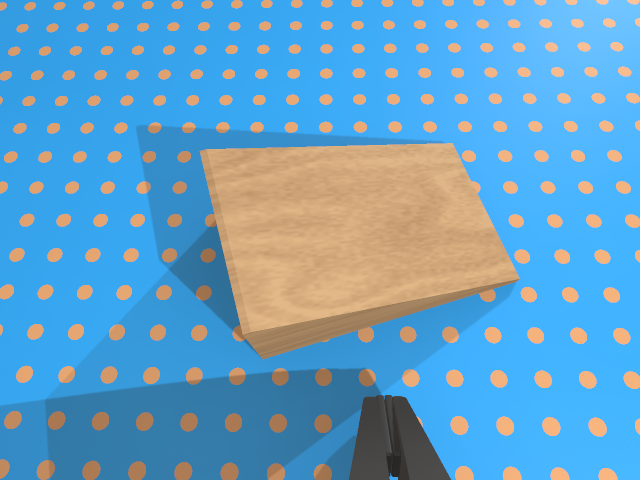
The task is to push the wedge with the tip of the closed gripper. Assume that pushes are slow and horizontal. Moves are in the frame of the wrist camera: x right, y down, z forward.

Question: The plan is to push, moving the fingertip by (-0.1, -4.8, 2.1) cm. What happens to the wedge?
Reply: It slides, and turns counterclockwise by about 20° (seen from above).
